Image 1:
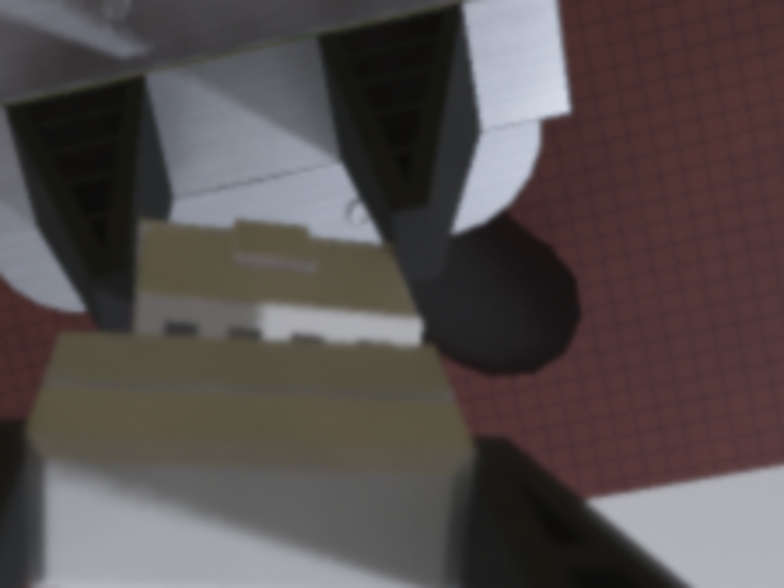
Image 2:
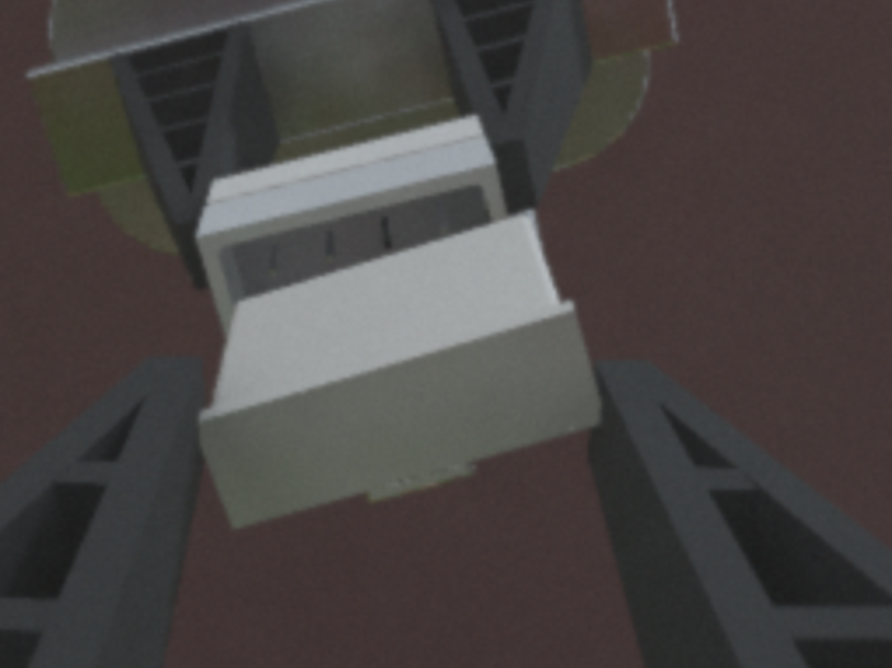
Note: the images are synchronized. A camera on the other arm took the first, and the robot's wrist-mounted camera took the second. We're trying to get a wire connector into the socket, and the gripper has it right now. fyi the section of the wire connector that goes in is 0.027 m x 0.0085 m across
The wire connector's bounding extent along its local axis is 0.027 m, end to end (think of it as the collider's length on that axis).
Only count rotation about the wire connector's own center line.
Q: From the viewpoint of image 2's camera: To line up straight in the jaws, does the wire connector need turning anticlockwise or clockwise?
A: Clockwise
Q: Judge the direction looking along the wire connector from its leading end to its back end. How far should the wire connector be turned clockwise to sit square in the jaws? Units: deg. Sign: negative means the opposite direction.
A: -18
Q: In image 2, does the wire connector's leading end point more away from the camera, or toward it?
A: Away
